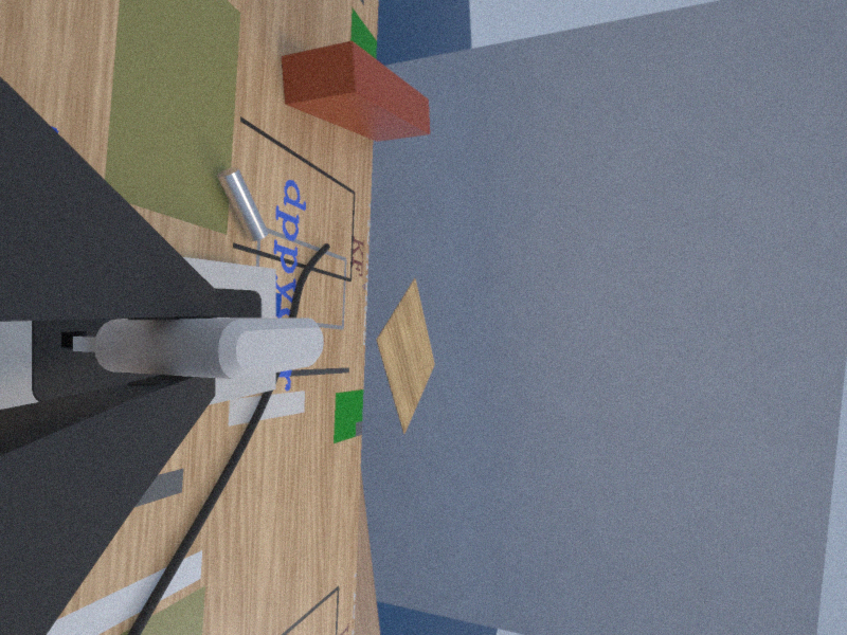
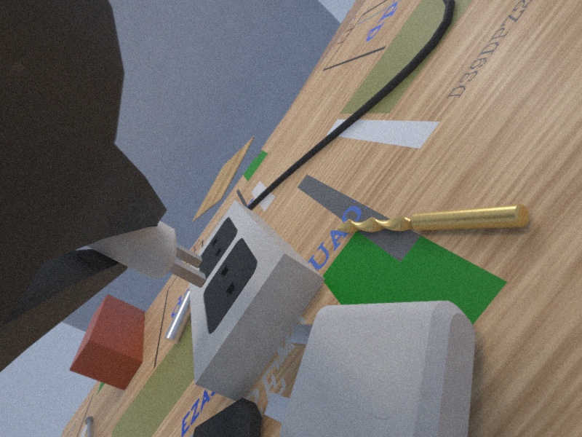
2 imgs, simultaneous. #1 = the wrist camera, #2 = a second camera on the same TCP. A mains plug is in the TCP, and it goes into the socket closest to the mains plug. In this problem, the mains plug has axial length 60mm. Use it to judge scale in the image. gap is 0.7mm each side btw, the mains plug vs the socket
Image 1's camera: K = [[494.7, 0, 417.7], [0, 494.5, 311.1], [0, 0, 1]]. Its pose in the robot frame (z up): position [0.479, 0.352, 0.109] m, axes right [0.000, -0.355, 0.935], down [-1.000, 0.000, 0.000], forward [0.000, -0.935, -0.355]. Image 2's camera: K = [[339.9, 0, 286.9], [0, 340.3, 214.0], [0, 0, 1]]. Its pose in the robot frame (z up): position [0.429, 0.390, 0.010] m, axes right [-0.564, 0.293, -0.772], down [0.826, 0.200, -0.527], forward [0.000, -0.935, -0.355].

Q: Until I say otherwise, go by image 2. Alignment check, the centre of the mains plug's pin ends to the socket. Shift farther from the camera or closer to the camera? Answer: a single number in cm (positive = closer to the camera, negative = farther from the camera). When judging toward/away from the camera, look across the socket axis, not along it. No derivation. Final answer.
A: -0.71

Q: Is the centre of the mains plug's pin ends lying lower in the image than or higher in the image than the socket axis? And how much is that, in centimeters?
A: 0.19 cm lower

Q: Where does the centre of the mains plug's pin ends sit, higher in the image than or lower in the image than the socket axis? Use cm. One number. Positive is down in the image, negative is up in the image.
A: 0.19
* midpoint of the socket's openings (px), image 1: (108, 338)
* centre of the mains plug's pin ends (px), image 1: (119, 340)
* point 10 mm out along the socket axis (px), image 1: (131, 339)
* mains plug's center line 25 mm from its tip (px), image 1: (183, 342)
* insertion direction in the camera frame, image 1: [-0.93, 0.00, 0.35]
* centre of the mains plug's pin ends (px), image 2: (201, 271)
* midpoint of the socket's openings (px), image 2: (227, 280)
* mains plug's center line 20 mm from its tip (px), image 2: (160, 249)
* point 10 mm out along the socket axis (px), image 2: (209, 270)
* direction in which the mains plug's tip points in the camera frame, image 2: [0.77, 0.52, 0.36]
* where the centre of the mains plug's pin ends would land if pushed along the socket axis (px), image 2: (229, 286)
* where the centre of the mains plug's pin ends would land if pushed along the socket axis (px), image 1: (86, 340)

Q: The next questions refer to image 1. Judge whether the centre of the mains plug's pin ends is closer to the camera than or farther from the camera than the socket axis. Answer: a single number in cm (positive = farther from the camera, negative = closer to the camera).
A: -0.73
